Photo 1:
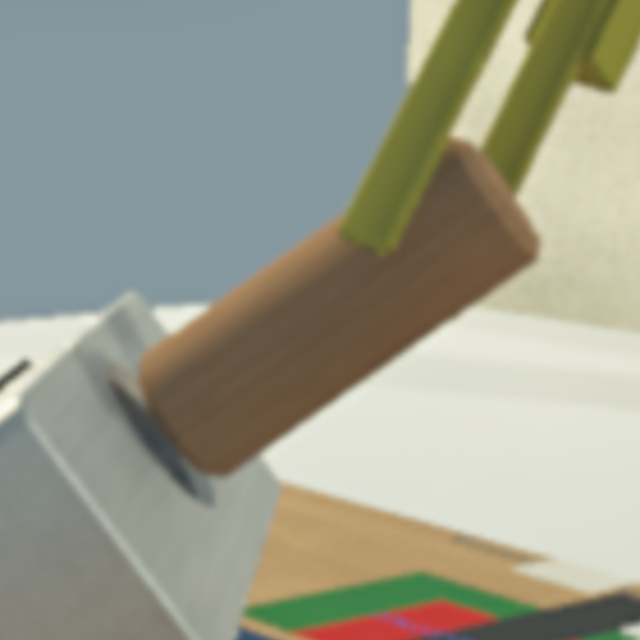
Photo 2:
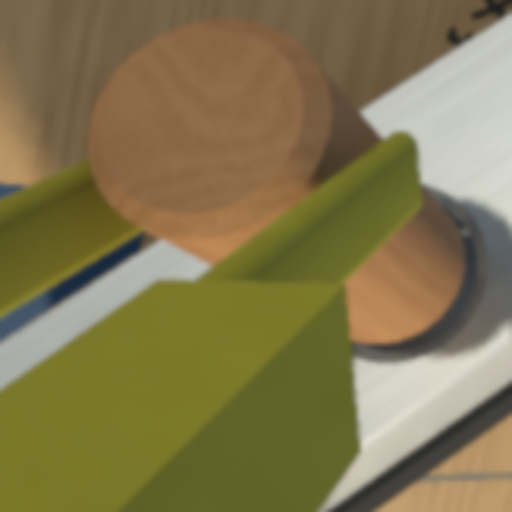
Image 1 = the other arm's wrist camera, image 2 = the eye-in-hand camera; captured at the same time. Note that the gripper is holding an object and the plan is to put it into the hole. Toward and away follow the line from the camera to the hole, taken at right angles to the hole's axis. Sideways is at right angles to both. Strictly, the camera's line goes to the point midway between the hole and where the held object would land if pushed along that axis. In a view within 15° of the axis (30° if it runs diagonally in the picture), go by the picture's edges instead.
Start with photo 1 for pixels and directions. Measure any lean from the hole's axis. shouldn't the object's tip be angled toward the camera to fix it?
yes
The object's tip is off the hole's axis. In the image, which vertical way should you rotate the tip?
Down
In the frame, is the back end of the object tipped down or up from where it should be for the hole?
down
